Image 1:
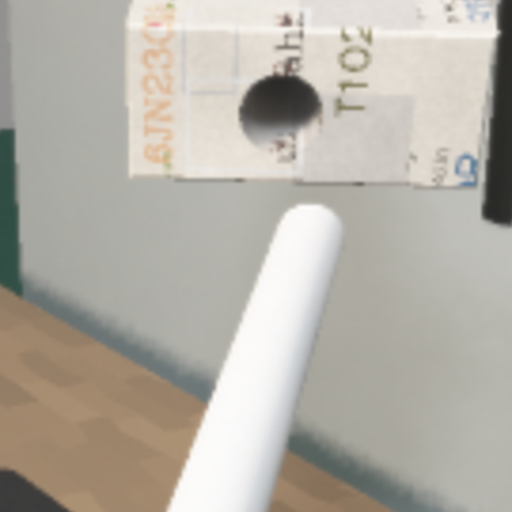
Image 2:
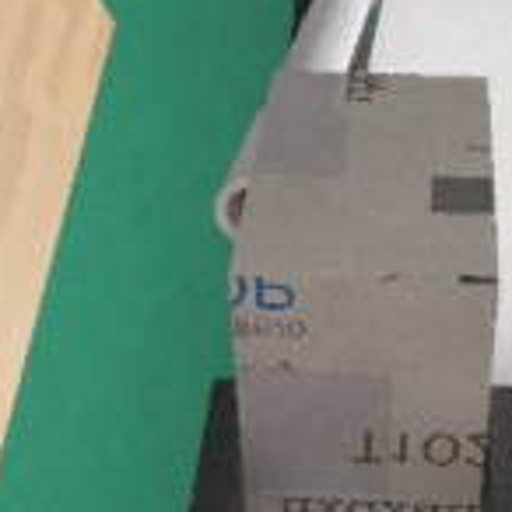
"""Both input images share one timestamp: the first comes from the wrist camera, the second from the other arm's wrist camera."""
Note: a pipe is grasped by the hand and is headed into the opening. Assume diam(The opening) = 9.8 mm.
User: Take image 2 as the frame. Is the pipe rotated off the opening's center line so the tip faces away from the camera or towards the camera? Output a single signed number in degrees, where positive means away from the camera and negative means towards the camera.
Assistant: -8

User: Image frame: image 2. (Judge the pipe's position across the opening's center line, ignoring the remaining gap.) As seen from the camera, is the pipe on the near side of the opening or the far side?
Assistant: near

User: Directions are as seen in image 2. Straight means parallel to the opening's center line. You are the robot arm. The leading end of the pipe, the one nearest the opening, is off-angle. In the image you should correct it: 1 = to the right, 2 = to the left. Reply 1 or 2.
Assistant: 1
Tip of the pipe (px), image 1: [310, 236]
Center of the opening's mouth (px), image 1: [281, 114]
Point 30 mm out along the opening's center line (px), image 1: [278, 229]
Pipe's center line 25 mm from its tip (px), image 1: [279, 330]
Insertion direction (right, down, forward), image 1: [0.06, -0.62, 0.79]
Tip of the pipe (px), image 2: [253, 212]
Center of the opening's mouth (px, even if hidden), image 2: [370, 288]
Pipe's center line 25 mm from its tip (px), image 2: [291, 123]
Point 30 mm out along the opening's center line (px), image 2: [381, 136]
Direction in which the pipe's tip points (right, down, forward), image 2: [-0.10, 0.52, -0.85]
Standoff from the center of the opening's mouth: 6.6 mm
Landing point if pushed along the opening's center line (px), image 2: [246, 249]
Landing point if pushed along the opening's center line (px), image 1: [310, 212]
